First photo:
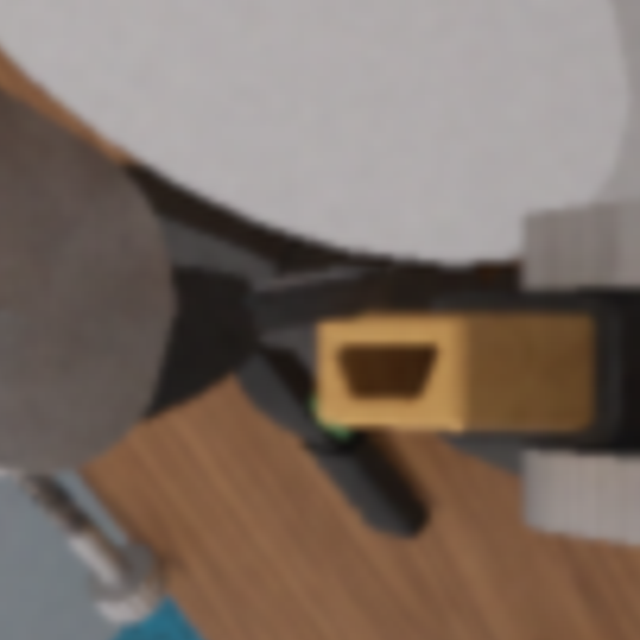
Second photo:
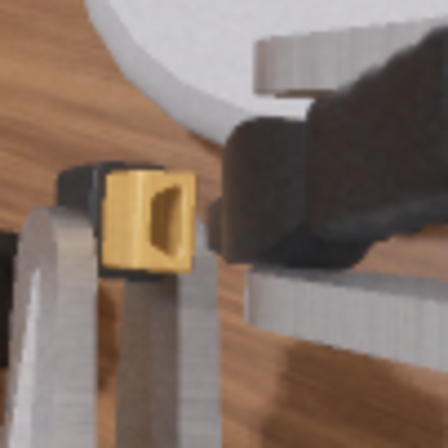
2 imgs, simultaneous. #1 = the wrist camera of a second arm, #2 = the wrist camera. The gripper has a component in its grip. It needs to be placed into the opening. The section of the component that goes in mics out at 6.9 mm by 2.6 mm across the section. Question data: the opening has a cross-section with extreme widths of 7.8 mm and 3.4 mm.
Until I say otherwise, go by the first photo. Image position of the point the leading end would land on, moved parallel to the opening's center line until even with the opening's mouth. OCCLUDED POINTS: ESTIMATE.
[387, 290]
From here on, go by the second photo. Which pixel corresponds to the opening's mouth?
[167, 221]
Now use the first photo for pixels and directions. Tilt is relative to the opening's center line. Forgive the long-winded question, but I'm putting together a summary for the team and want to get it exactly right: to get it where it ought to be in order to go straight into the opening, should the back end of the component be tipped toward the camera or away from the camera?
Toward
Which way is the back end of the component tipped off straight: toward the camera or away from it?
The back end is tipped away from the camera.
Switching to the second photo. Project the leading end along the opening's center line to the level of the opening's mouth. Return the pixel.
[209, 227]
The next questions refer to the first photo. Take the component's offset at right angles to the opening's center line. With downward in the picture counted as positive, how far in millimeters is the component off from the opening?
-4.7 mm
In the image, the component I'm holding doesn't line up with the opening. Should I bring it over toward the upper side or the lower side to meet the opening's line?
lower
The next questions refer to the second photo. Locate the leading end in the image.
[217, 227]
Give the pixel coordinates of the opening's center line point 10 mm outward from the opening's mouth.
[207, 220]
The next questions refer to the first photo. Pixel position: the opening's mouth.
[383, 370]
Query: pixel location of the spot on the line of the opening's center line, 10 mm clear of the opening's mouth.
[247, 370]
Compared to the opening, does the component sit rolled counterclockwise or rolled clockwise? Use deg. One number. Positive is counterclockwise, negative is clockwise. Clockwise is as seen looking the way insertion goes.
0
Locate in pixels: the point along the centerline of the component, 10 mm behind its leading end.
[211, 317]
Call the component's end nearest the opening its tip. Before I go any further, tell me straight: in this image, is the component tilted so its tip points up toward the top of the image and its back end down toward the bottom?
Yes
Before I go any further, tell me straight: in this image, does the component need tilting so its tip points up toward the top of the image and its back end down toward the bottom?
No
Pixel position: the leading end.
[360, 290]
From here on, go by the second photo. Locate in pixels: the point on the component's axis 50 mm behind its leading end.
[429, 135]
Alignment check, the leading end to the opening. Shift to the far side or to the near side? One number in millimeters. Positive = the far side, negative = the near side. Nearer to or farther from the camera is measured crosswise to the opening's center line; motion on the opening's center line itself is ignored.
-4.6
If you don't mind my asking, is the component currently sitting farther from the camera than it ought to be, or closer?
farther
